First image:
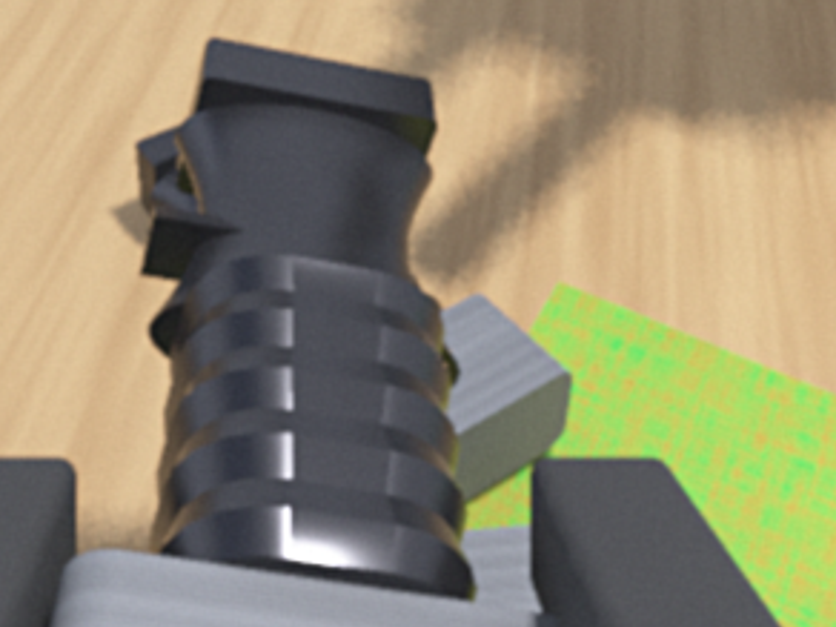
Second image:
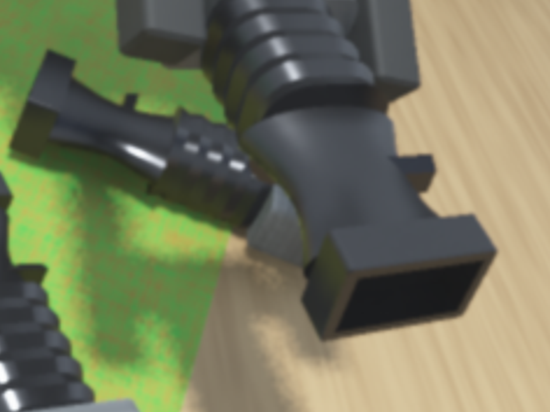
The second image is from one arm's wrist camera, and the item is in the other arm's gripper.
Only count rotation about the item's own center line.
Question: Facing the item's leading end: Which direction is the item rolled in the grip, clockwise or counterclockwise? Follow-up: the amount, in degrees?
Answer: counterclockwise, 13°
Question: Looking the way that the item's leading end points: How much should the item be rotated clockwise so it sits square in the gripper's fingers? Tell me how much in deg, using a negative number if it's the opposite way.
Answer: -13
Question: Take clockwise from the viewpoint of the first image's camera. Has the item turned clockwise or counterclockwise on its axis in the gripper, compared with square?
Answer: clockwise
